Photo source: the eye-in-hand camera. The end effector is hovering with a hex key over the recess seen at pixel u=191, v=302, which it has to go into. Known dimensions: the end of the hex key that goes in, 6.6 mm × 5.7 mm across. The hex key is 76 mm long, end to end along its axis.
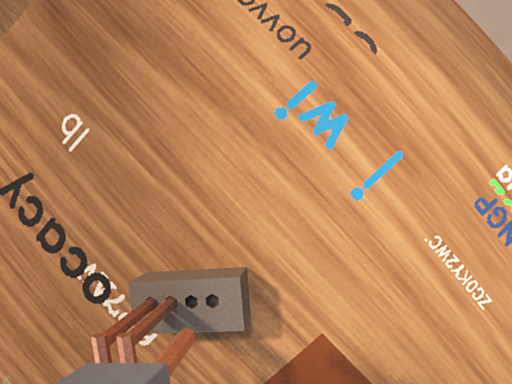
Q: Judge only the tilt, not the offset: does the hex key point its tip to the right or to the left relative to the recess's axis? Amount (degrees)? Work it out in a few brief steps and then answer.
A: Tip at (187, 335)
20 mm back along its center line: (172, 354)
If it were straight, that would be at (172, 354)
The difference has a component of 0.0 px to the right
At about 3.03 px/mm, that's 0.0 / 3.03 = 0.0 mm
Its back end leans asin(0.0 / 20) = 0° that way
=> 0 deg
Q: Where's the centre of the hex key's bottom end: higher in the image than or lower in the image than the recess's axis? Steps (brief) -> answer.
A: Tip at (187, 335), recess at (191, 302)
Gap along the axis ≈ 67.8 mm
Pushed straight in, it lands at (219, 294)
Its miss has a component of 8.4 px toward the top of the picture
Scale that way ≈ 1.97 px/mm
Offset = 8.4 / 1.97 = 4.3 mm
=> Higher
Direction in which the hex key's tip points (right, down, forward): [0.02, -0.14, 0.99]
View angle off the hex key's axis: 22 deg
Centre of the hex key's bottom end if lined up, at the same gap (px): (150, 345)
